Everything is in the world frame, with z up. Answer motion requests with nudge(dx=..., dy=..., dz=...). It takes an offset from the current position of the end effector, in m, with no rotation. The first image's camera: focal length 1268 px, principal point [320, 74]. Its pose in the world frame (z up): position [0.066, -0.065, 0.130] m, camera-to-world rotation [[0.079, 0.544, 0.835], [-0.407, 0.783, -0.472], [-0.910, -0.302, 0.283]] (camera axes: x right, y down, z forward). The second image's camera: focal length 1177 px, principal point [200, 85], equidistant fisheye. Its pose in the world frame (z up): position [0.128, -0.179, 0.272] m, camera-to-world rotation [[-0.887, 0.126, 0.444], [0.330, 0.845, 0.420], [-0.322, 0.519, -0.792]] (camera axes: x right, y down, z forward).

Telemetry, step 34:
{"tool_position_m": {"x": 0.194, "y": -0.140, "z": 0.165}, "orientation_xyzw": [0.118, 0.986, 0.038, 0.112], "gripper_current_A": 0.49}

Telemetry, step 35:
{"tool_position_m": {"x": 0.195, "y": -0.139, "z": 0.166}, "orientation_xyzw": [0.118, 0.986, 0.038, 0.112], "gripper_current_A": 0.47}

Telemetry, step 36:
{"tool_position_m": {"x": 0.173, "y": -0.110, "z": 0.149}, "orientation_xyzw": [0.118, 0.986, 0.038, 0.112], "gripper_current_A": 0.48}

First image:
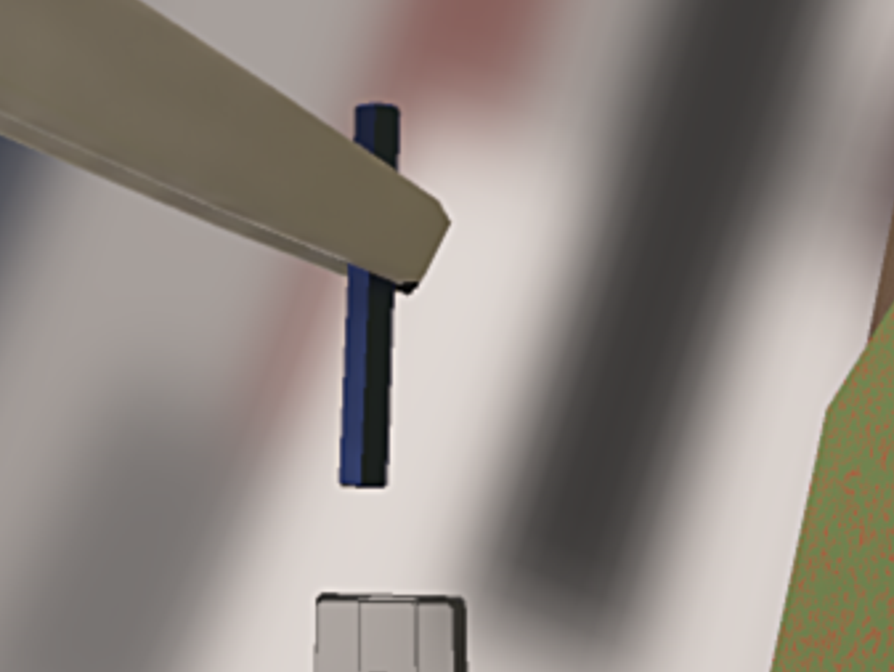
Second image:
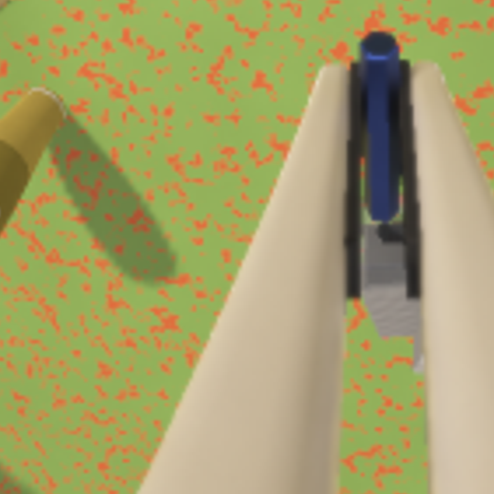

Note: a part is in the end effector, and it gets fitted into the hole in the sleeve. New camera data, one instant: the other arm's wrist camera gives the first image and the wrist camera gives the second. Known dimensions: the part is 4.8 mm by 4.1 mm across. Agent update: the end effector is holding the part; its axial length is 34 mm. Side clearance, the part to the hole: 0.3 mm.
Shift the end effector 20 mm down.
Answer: nudge(dx=0.000, dy=0.000, dz=-0.020)
